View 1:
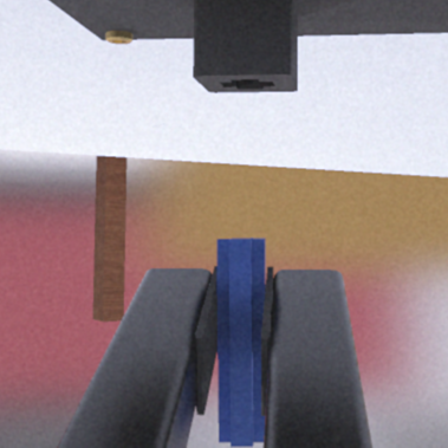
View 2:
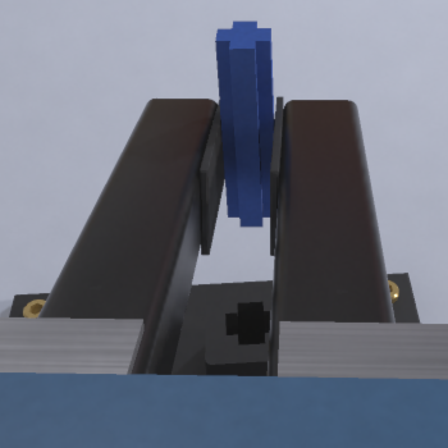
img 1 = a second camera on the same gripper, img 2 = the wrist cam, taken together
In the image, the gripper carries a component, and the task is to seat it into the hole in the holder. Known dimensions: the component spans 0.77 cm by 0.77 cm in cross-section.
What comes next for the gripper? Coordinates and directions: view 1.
Swing the component's back end 2° toward the camera, pivoting on its tip. Roll it 5° counterclockwise, as seen from its back end. Move the component 0.9 mm right and 0.9 mm toward the camera. Then push it straight in.
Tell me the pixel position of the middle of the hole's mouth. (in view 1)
(247, 84)
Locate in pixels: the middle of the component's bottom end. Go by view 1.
(241, 238)
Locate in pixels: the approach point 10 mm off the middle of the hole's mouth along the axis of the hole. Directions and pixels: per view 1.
(247, 145)
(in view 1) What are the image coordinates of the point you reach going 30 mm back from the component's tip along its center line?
(243, 426)
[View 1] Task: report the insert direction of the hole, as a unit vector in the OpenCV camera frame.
[0.00, -1.00, 0.08]
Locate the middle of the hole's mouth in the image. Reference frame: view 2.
(251, 322)
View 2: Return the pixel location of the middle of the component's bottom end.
(252, 209)
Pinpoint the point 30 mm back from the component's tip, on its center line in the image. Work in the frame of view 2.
(244, 47)
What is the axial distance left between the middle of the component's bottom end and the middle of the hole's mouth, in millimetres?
25.2 mm
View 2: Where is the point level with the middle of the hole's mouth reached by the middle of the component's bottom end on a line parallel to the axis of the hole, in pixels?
(256, 318)
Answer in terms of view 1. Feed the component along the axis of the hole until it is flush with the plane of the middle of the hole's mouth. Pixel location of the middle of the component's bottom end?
(242, 85)
